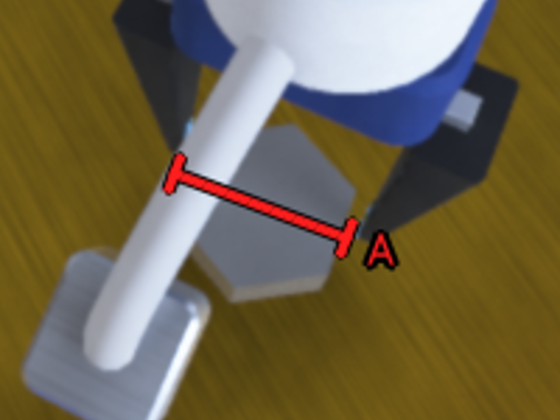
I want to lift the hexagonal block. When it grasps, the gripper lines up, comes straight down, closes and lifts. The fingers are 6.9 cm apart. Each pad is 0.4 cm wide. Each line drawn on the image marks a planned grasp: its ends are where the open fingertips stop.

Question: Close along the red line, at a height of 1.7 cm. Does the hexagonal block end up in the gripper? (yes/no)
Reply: yes
